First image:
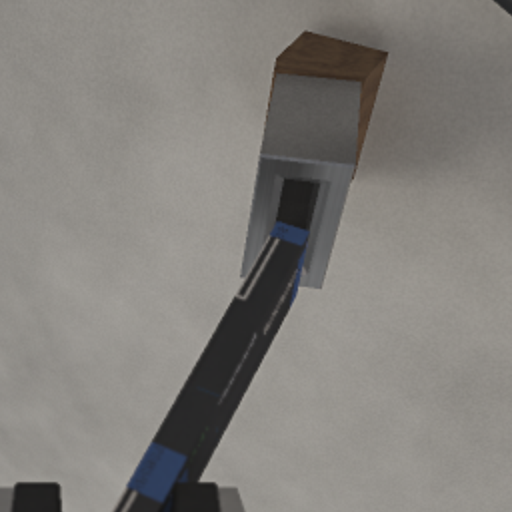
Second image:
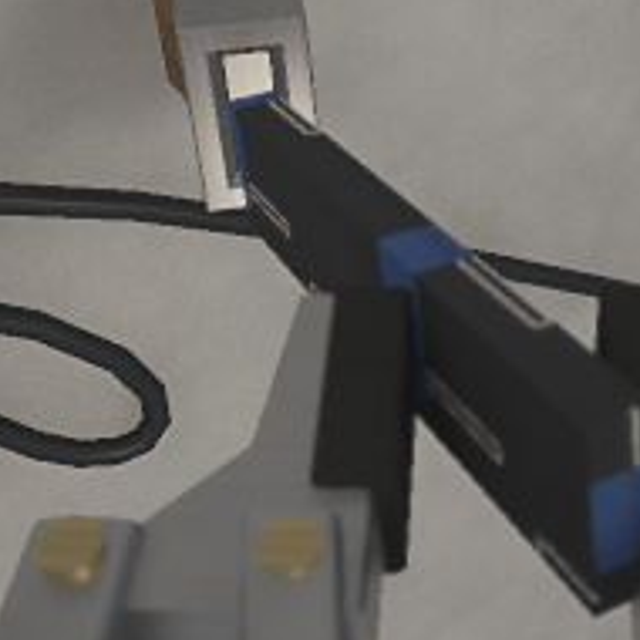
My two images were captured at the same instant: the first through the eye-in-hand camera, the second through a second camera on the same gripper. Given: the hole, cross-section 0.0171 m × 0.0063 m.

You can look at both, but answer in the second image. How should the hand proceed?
Swing the held part's rear end 15 degrees left and 11 degrees farther from the camera, pivoting on its tip. Then guide it straight in.
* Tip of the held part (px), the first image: [287, 259]
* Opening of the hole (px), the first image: [292, 227]
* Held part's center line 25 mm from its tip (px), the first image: [228, 368]
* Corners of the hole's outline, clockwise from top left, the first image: [283, 183], [320, 188], [301, 267], [267, 263]
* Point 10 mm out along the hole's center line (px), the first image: [287, 262]
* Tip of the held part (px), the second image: [260, 158]
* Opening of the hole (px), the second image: [254, 119]
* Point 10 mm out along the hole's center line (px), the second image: [260, 160]
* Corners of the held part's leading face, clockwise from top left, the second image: [225, 100], [271, 89], [292, 213], [249, 225]
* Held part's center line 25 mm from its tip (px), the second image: [334, 230]
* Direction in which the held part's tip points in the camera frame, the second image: [-0.47, -0.36, 0.81]
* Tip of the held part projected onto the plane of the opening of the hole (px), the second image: [255, 120]
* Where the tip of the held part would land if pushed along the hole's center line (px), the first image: [292, 227]
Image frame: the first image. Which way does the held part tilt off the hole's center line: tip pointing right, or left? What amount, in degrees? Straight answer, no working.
16 degrees right
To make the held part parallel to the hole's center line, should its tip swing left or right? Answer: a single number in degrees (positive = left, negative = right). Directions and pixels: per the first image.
16
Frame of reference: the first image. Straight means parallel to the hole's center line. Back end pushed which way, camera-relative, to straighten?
Toward the camera.
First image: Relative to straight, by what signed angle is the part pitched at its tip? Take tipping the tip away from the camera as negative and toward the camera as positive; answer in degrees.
+10°
